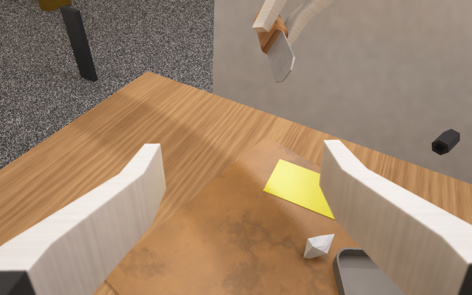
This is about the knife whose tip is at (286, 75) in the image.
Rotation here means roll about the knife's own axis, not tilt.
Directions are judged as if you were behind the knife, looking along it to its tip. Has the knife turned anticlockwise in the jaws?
No
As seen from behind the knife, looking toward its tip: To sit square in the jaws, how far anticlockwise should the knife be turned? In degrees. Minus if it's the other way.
7
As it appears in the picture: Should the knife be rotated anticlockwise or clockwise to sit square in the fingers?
Clockwise
